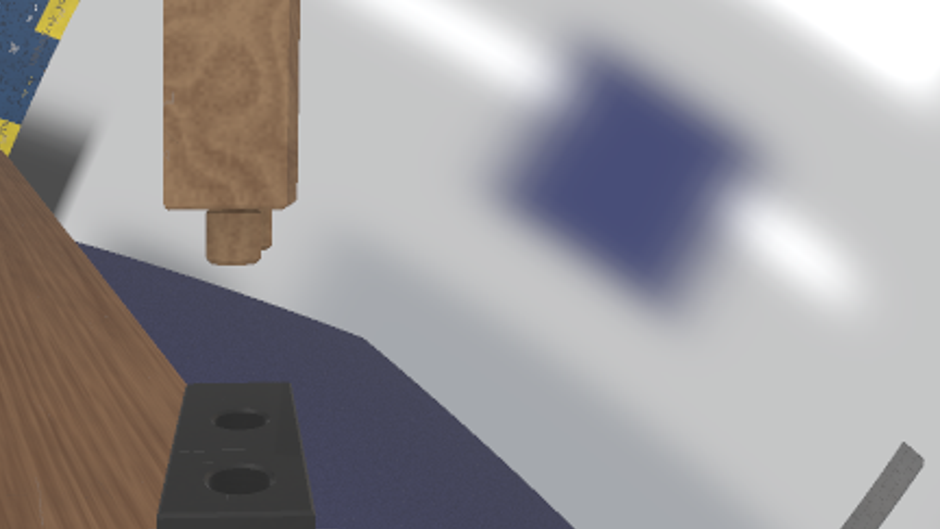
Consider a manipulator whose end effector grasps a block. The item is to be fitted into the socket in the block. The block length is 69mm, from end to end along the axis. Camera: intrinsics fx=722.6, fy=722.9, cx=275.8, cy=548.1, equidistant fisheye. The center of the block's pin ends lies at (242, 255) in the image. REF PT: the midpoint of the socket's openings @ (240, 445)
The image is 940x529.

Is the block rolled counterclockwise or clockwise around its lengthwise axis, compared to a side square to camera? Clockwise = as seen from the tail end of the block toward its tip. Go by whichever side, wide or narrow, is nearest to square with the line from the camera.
Clockwise

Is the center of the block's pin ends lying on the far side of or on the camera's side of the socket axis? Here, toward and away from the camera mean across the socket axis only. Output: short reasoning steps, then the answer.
Tip at (242, 255), socket at (240, 445)
Gap along the axis ≈ 21.9 mm
Pushed straight in, it lands at (244, 418)
Its miss has a component of 26.9 px away from the camera
Scale that way ≈ 2.94 px/mm
Offset = 26.9 / 2.94 = 9.1 mm
Answer: Far side

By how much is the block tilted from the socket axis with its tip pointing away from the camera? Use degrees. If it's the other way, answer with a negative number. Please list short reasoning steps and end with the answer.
If it were straight, the block would be seen about 82° from end-on
It's seen about 85° from end-on
Its tail end leans 85 - 82 = 3° away from the camera, so its tip points towards the camera
Answer: -3

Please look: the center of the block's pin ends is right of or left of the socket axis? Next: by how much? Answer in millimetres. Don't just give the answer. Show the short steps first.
Tip at (242, 255), socket at (240, 445)
Gap along the axis ≈ 21.9 mm
Pushed straight in, it lands at (244, 418)
Its miss has a component of 4.4 px right
Scale that way ≈ 7.84 px/mm
Offset = 4.4 / 7.84 = 0.6 mm
Answer: 0.6 mm right

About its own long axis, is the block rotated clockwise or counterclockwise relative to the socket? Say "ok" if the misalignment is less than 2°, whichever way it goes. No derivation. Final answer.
Clockwise

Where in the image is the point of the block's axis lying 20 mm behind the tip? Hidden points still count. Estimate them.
(242, 97)

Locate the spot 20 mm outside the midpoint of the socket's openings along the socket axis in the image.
(237, 283)

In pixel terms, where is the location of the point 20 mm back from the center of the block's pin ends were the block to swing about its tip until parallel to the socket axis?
(241, 96)

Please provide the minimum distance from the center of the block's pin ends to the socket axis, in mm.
9.2
